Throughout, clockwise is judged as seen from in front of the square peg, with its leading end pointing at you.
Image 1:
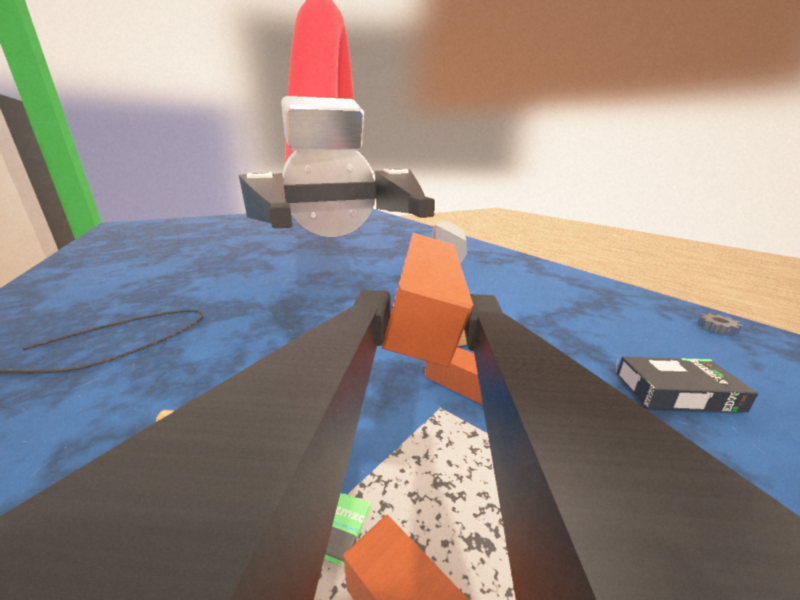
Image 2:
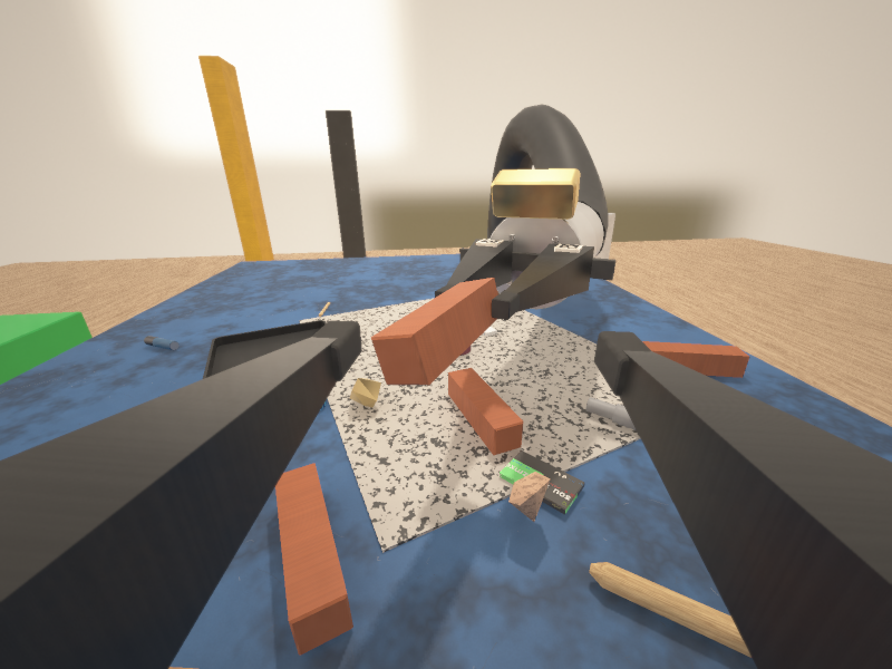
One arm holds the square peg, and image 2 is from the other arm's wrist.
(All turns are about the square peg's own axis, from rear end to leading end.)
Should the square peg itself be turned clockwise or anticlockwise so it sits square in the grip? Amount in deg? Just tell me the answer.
15 degrees clockwise
